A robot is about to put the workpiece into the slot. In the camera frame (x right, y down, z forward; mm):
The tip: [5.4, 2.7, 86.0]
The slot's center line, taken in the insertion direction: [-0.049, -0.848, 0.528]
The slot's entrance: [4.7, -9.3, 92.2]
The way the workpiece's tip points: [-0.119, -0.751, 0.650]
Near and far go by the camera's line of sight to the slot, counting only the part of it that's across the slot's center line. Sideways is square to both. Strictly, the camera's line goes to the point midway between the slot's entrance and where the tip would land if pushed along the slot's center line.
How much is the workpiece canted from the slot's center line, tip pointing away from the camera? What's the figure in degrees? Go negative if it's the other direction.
+8

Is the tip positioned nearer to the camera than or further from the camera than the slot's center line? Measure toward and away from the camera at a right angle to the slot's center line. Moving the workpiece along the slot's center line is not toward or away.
further

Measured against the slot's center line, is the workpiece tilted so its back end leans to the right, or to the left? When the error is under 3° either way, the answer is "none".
right
